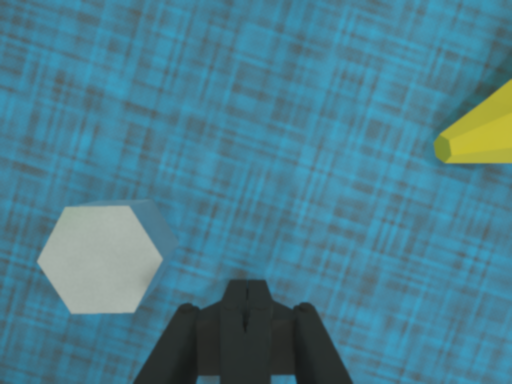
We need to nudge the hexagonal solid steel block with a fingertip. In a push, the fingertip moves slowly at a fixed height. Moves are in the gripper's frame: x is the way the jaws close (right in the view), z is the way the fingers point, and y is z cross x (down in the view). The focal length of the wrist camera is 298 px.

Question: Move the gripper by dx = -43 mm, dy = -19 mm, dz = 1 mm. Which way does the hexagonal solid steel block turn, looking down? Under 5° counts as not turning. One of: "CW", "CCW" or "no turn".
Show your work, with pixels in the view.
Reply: The push goes from [248, 301] to [148, 258].
In the view, it goes mostly left.
The center of mass is at [115, 251]. Projected to the push's height, it's at [122, 247].
The push's line passes through the center of mass.
Pushing left, through the center of mass, slides it with almost no turn.
Answer: no turn

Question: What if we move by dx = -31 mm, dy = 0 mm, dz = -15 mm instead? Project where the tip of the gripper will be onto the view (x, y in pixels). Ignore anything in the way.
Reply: [167, 321]
